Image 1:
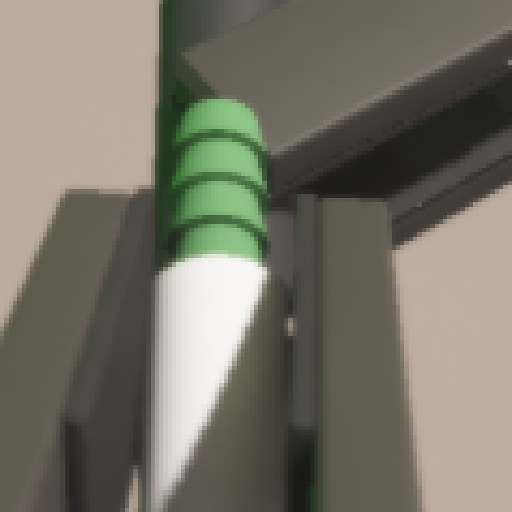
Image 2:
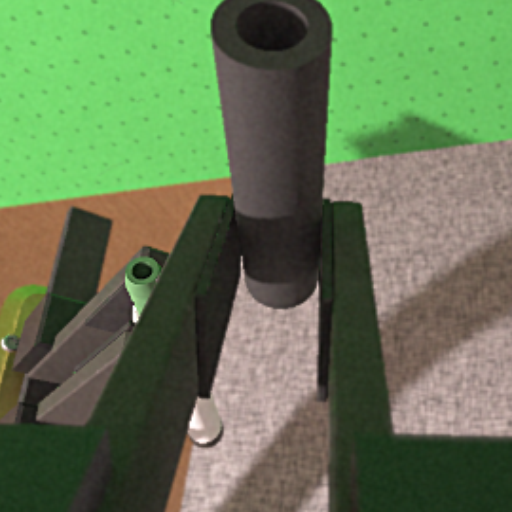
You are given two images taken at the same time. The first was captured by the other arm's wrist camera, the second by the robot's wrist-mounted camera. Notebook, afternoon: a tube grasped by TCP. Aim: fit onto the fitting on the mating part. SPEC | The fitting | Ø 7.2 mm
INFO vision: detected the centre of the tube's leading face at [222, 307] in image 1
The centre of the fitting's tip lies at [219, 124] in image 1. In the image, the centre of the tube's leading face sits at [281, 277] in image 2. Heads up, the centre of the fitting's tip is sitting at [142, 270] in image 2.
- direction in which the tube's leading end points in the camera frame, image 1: [0.04, 0.84, -0.55]
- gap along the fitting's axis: 0.2 mm
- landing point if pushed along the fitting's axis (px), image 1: [222, 308]
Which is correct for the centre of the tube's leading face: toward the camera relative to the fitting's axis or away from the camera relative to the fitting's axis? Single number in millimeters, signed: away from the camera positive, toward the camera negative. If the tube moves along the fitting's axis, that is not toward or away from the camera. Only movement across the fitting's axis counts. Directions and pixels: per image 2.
-7.1
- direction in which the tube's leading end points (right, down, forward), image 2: [-0.08, 0.48, 0.88]
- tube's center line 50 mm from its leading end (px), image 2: [273, 59]
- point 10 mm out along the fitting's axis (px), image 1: [220, 26]
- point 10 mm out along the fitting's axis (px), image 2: [129, 239]
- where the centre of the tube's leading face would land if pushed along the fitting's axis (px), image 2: [281, 277]
